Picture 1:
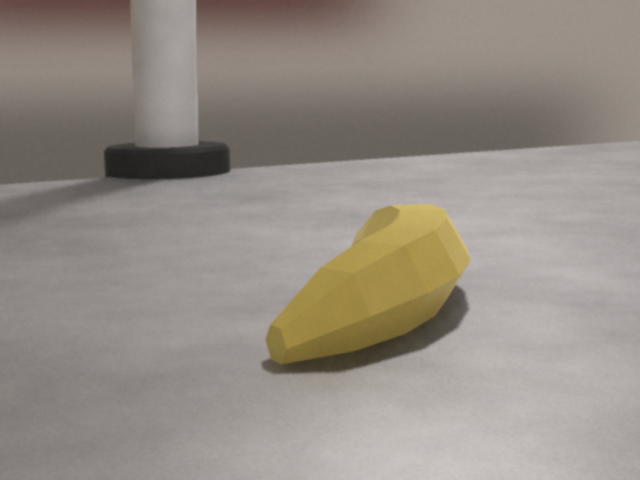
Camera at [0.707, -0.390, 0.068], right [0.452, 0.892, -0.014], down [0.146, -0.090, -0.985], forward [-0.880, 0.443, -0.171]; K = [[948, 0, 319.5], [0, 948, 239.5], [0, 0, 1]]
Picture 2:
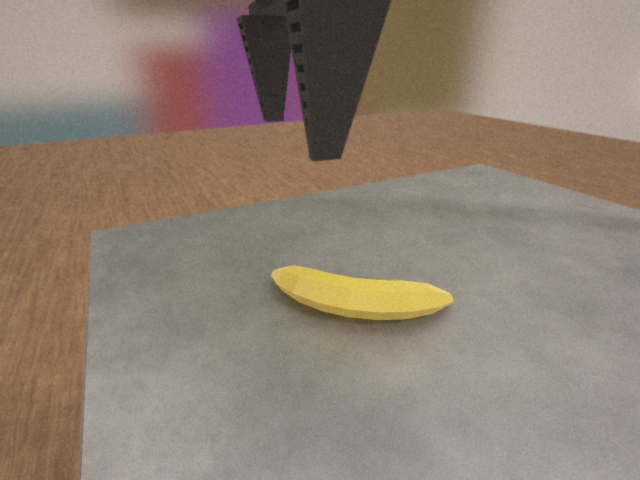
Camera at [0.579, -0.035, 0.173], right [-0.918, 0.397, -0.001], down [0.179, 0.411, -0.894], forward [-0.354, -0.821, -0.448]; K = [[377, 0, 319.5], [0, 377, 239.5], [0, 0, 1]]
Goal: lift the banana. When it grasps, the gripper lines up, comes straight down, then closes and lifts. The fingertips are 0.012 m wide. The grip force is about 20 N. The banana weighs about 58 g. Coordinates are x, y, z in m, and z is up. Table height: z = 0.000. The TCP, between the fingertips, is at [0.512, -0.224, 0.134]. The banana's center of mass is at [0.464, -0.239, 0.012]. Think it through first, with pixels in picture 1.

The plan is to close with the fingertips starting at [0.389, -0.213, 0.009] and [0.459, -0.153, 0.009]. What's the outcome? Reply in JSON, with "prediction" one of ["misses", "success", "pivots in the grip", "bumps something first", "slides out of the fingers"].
Open fingertips: [356, 227] and [601, 240]
Their height above the table: 0.009 m
Way in: clear.
The fingers overlap it by 0.002 m from their tips.
They meet a corner or a slope.
That's too steep for friction to hold.
Answer: {"prediction": "slides out of the fingers"}
